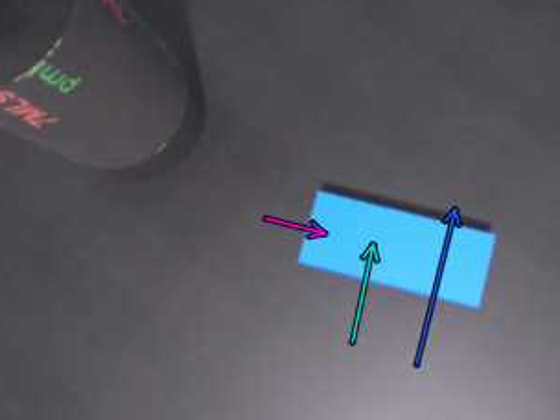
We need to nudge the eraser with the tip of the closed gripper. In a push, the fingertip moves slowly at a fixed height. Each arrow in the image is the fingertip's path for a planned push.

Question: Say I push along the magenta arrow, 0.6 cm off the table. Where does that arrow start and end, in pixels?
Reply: From (265, 218) to (324, 233)

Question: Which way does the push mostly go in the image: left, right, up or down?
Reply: right

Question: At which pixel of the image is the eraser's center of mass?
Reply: (397, 250)

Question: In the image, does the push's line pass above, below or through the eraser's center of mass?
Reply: Through it

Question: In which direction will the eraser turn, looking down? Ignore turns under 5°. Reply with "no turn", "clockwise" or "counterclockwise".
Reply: no turn
